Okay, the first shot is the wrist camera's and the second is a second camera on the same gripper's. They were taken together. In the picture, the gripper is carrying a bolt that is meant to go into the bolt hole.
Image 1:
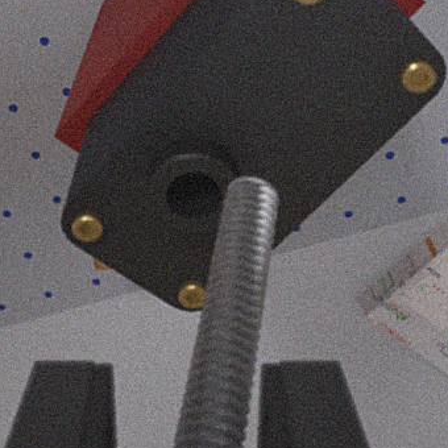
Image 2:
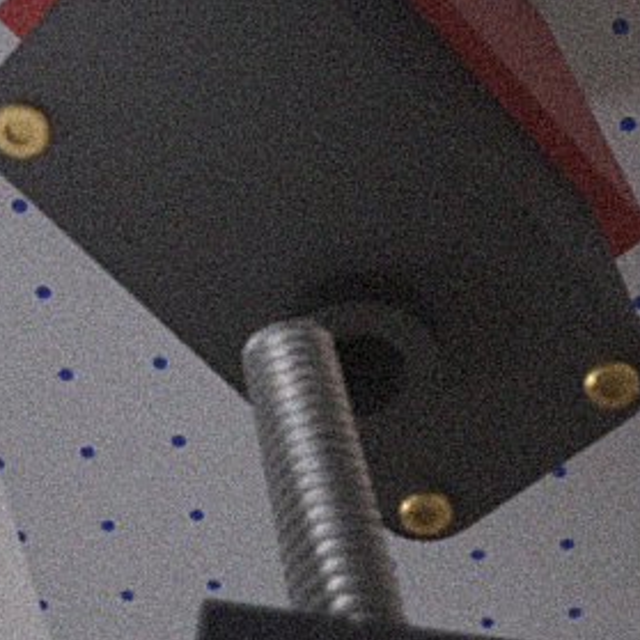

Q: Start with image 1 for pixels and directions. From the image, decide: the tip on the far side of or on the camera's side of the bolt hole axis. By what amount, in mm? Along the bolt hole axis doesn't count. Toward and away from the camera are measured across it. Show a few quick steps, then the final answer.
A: Image 1: tip at (253, 192), bolt hole at (193, 195)
Image 2: tip at (287, 348), bolt hole at (360, 375)
Let g be the gap along the axis, d the offset away from image 1's camera, and s the offset to the right in image 1
s ≈ 9.5 mm
In image 1 it looks -0.3 mm out along the axis: 0.6 g + 0.8 d - 0.06 s = -0.3
In image 2 it looks -6.3 mm across the axis (right is positive): 1.0 d + 0.1 s = -6.3
Solving: g = 10.1 mm, d = -7.2 mm
Answer: 7.2 mm to the camera's side
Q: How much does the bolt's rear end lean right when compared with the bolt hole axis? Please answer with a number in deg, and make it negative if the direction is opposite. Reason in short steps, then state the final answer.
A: Tip at (253, 192)
30 mm back along its center line: (215, 406)
If it were straight, that would be at (280, 368)
The difference has a component of 66.8 px left
At about 9.04 px/mm, that's 66.8 / 9.04 = 7.4 mm
Its rear end leans asin(7.4 / 30) = 14° that way, so its tip points right
Answer: -14
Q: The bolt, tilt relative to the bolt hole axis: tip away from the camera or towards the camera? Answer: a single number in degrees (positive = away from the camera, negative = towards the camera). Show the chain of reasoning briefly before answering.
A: If it were straight, the bolt would be seen about 37° from end-on
It's seen about 53° from end-on
Its rear end leans 53 - 37 = 16° away from the camera, so its tip points towards the camera
Answer: -16
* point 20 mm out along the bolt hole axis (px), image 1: (195, 285)
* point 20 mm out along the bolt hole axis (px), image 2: (362, 529)
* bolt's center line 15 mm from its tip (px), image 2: (323, 505)
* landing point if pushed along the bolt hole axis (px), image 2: (293, 285)
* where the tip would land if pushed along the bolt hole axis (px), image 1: (247, 155)
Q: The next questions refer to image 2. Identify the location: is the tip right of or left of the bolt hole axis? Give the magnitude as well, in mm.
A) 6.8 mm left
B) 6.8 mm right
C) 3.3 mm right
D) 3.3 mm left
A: A
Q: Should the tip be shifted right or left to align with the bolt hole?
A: right
